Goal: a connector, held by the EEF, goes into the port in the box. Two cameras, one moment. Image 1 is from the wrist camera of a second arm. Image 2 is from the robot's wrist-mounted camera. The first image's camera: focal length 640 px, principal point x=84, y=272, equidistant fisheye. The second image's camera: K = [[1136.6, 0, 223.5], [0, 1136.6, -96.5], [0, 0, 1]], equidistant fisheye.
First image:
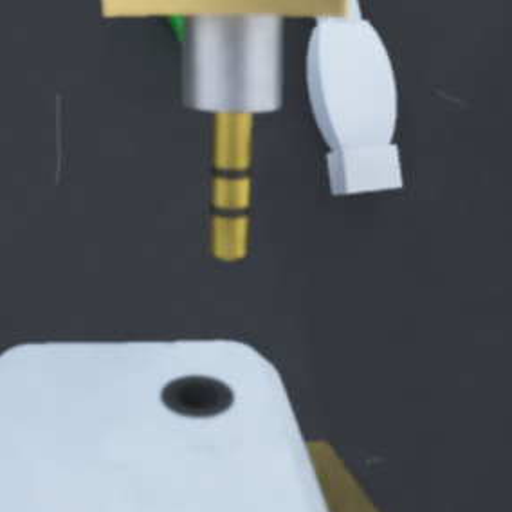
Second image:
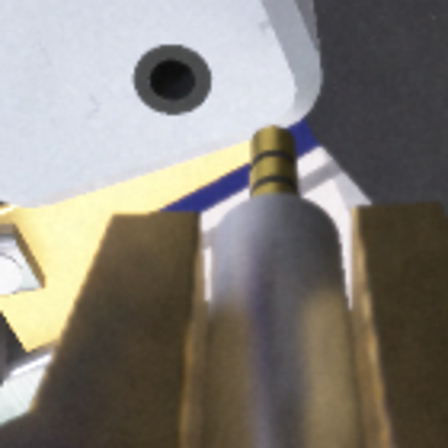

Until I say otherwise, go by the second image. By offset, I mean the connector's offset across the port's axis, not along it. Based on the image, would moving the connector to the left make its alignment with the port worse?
No
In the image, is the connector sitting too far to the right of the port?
Yes
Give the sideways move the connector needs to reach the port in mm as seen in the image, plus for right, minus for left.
-8.3 mm
